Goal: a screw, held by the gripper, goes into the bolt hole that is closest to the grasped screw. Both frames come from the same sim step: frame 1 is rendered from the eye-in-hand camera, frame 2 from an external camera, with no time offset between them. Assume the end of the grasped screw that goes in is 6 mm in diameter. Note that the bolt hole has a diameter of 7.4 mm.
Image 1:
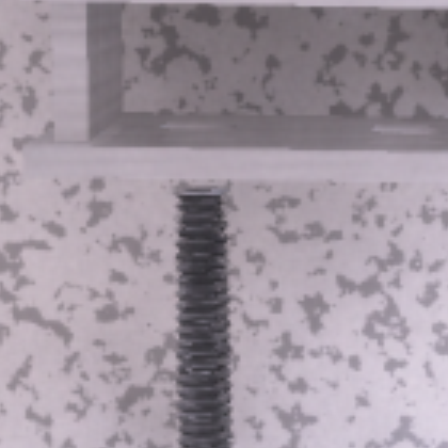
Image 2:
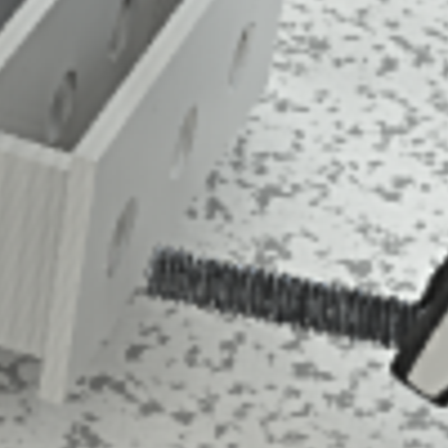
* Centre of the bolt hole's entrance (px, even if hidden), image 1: (198, 153)
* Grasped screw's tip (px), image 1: (201, 187)
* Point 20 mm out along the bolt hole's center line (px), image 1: (198, 348)
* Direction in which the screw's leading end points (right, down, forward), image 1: [0.00, -0.99, -0.10]
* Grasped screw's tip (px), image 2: (152, 270)
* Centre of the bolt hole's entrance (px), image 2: (121, 237)
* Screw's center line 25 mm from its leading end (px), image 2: (381, 320)
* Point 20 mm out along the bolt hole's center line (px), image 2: (300, 293)
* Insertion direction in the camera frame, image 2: [-0.92, -0.30, 0.24]
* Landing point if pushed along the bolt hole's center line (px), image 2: (118, 260)
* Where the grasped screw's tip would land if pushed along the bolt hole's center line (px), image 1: (201, 149)
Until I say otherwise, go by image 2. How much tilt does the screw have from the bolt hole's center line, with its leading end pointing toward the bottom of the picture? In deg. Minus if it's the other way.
5
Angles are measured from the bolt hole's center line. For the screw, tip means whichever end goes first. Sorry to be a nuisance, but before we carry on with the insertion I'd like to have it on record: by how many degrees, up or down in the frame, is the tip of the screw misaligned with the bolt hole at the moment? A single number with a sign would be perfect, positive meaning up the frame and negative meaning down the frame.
-5°
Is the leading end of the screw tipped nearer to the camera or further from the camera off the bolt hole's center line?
Further
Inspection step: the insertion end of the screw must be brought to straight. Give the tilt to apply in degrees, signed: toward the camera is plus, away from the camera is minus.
2°
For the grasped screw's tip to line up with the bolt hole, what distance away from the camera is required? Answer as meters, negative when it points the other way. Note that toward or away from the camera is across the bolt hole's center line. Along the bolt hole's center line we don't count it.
-0.0019
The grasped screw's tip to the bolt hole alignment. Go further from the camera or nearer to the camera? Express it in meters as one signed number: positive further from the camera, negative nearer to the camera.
-0.0019
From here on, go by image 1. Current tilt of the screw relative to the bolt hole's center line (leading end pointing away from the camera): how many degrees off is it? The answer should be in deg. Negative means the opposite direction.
6
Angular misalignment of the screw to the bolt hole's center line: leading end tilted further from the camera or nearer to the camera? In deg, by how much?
Further, 6°
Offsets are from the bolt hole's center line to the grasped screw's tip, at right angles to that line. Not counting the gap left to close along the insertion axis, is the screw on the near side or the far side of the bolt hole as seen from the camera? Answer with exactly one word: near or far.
far
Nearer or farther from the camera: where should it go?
nearer
